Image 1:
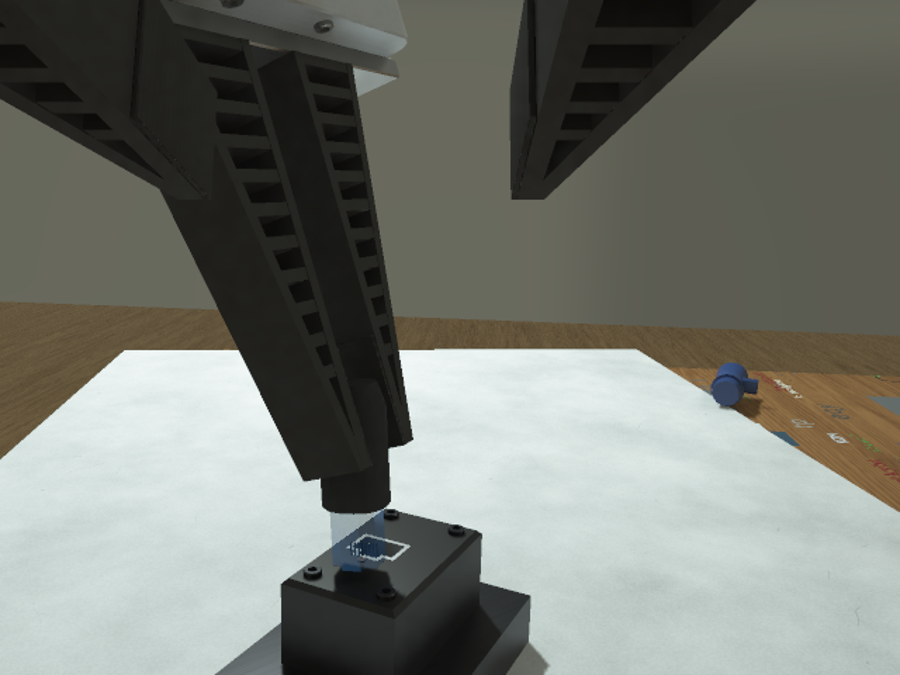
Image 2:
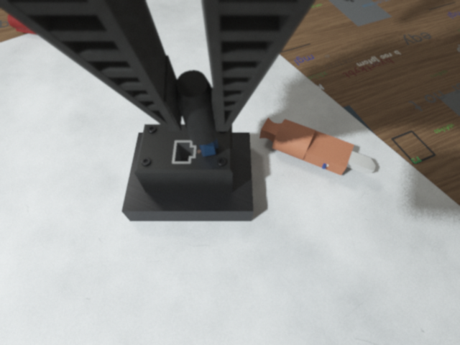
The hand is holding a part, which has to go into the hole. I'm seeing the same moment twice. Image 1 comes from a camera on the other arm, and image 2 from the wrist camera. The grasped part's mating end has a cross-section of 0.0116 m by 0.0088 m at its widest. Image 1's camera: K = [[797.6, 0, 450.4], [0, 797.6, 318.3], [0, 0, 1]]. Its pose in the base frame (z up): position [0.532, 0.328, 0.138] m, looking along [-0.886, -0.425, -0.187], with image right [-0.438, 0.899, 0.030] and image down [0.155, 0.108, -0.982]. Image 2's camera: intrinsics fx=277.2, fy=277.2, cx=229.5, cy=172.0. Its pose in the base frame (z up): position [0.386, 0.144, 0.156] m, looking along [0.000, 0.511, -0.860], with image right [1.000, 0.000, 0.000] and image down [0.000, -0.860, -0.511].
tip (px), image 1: [359, 563]
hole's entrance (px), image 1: [378, 546]
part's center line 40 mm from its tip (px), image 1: [351, 405]
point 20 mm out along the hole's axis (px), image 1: [379, 475]
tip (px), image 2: [207, 146]
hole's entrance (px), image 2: [182, 151]
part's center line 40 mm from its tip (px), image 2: [194, 94]
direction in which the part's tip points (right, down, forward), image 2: [0.05, 0.42, 0.91]
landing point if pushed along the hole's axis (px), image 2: [207, 148]
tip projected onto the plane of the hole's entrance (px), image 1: [359, 570]
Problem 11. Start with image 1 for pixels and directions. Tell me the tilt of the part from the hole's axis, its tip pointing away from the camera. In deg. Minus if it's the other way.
-6
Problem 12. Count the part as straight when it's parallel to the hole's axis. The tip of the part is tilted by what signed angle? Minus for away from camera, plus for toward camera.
+6°
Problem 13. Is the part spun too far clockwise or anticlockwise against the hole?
anticlockwise
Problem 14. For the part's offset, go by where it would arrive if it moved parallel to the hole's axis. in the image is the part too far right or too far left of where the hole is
too far left
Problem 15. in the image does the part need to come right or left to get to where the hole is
right
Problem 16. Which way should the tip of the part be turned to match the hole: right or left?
Left
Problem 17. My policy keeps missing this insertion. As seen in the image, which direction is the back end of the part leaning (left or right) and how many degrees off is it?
Left, 4 degrees
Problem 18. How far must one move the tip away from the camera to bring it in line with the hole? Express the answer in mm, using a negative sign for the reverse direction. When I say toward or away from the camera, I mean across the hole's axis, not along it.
12
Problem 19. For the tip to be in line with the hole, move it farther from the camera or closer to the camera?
farther
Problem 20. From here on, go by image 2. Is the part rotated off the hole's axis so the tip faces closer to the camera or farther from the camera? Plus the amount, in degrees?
farther, 5°
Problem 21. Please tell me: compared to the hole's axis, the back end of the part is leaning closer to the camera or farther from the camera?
closer
